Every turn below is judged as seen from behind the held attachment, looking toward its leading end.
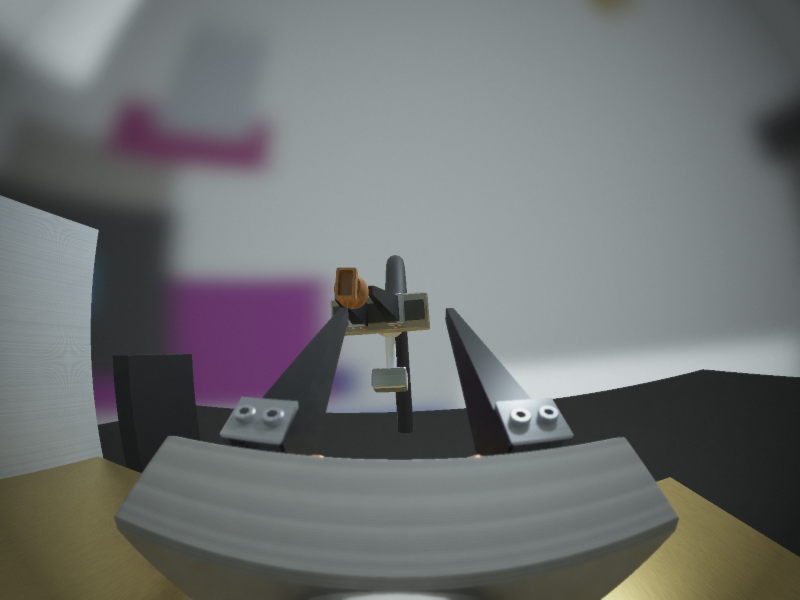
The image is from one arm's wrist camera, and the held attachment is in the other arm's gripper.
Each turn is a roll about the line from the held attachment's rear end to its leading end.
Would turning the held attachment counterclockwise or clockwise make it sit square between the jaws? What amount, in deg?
5 degrees clockwise

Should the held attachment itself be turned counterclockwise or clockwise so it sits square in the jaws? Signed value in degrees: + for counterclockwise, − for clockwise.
-5
